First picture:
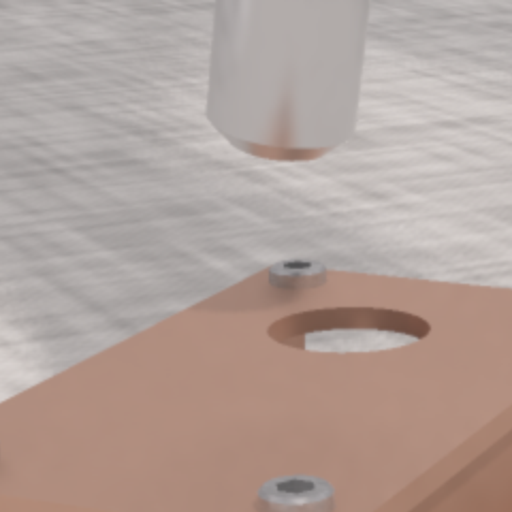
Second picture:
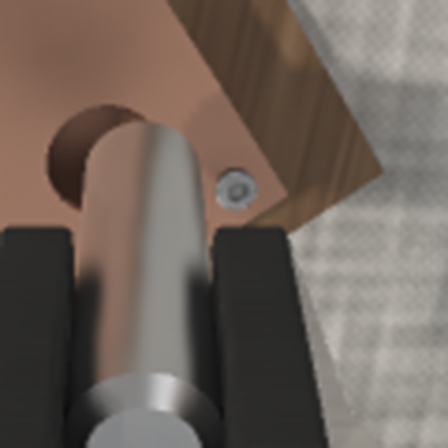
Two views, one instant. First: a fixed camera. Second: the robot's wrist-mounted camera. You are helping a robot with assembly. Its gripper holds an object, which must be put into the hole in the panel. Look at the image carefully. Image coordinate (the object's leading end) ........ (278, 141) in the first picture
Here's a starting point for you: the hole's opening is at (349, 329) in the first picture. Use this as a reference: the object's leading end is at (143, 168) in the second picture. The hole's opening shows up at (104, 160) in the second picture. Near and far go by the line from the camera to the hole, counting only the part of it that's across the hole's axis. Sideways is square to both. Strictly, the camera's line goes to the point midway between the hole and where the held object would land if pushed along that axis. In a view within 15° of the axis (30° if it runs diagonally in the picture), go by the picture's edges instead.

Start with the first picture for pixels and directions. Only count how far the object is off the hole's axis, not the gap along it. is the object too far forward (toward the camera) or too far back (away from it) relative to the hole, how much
too far forward, 2.1 mm
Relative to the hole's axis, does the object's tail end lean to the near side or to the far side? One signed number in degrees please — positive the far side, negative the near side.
-9
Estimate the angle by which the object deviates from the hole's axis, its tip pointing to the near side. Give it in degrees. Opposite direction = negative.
-9
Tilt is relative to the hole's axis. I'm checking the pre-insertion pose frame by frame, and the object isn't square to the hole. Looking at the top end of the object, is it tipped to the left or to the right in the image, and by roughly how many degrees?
To the right, about 8°
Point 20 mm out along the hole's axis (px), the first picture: (343, 113)
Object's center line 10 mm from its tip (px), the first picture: (289, 32)
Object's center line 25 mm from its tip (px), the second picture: (143, 270)
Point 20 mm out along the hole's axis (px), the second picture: (136, 224)
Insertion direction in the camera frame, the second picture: [-0.20, -0.46, 0.87]
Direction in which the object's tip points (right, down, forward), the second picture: [0.00, -0.49, 0.87]
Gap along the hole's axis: 0.0180 m
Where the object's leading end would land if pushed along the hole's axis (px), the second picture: (114, 115)
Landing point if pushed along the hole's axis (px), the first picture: (286, 337)
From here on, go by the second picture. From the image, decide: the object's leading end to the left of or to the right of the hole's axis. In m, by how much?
0.0037 m right
